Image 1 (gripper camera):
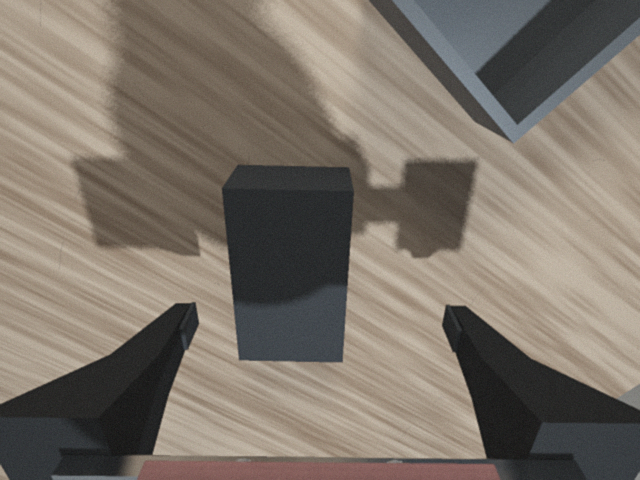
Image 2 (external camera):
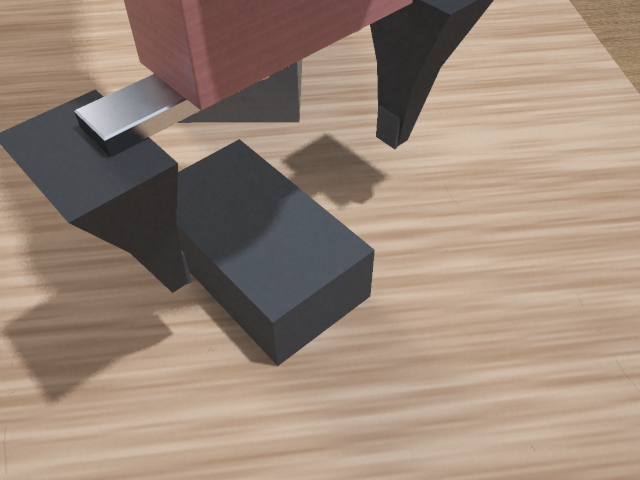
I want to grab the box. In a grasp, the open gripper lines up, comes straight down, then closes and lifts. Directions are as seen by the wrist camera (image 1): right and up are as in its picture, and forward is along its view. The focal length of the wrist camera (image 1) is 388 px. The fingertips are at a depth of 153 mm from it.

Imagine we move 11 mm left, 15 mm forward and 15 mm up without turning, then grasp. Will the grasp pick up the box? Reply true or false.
true
